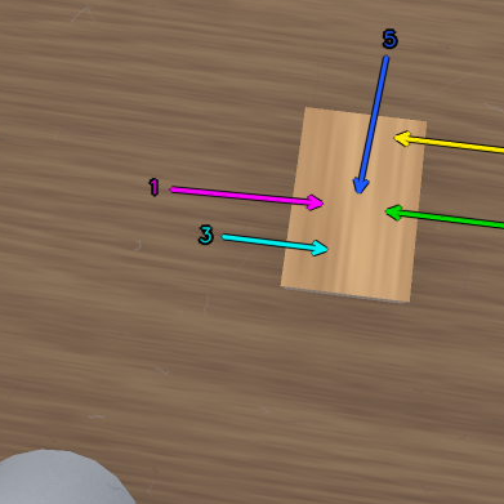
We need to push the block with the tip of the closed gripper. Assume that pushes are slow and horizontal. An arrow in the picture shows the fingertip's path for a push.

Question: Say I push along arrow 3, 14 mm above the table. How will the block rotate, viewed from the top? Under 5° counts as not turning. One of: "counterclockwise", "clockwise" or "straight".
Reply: counterclockwise

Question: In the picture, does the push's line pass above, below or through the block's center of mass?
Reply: Below it

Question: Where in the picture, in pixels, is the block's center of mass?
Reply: (354, 207)

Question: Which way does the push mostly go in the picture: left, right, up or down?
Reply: right

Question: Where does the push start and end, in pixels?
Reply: From (223, 236) to (324, 249)
